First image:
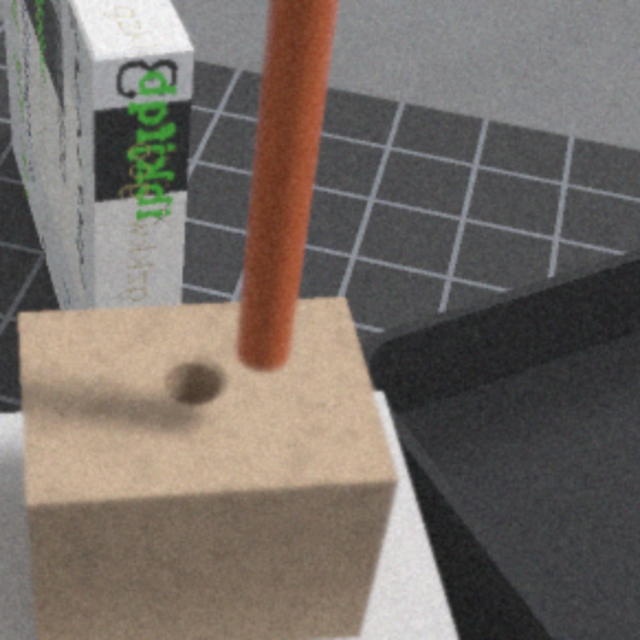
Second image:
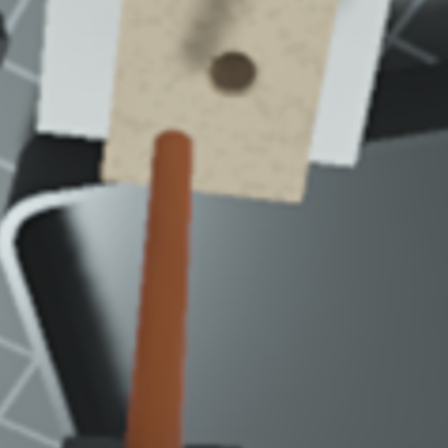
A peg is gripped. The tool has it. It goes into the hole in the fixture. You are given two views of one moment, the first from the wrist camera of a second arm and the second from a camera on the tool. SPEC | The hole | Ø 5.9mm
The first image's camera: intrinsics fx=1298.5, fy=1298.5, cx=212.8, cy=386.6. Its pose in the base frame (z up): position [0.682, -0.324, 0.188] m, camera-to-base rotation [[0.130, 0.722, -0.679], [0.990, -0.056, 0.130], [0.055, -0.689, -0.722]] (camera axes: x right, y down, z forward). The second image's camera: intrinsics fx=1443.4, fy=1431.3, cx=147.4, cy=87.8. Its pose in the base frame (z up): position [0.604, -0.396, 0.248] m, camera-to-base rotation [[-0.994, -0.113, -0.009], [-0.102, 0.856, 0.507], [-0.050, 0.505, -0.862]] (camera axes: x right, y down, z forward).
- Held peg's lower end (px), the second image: [173, 146]
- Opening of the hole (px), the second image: [233, 73]
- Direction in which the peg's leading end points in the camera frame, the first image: [-0.06, 0.69, 0.72]
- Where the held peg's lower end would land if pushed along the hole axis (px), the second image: [176, 103]
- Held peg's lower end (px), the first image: [262, 353]
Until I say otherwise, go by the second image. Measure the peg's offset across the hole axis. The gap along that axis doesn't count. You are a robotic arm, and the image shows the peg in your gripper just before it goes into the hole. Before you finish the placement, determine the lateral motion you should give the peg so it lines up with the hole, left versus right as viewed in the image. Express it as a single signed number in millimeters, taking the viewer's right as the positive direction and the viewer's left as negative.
+7 mm
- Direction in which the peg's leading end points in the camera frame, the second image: [0.05, -0.50, 0.86]
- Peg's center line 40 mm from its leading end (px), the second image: [158, 372]
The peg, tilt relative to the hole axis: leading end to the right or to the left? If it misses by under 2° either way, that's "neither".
neither
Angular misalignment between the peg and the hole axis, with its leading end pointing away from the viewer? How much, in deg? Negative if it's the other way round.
0
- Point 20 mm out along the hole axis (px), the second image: [233, 162]
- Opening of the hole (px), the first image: [193, 379]
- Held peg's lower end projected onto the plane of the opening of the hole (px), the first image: [254, 424]
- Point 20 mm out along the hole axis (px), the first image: [202, 225]
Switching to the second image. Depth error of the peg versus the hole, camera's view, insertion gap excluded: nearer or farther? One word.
farther
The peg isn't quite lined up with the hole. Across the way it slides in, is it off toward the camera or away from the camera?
away
